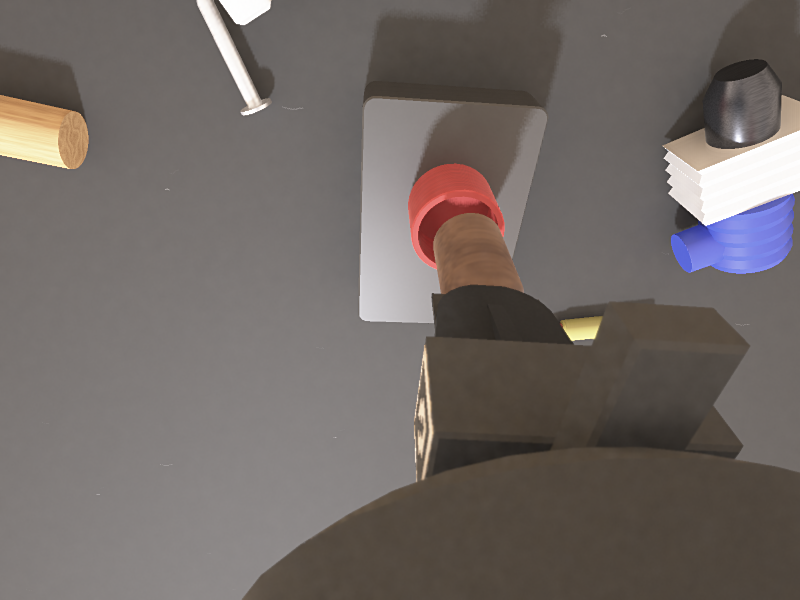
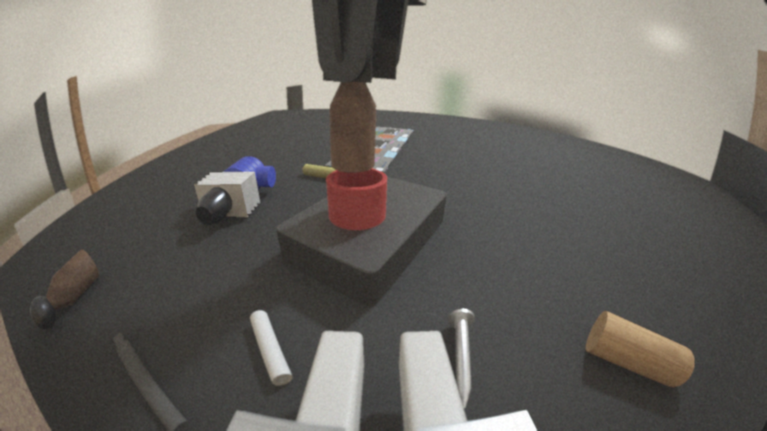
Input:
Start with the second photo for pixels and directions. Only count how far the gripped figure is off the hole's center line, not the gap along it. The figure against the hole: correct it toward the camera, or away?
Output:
toward the camera

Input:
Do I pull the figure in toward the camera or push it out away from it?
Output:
Pull it in toward the camera, 1 mm.

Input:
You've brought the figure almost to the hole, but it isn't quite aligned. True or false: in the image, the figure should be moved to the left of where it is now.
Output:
False
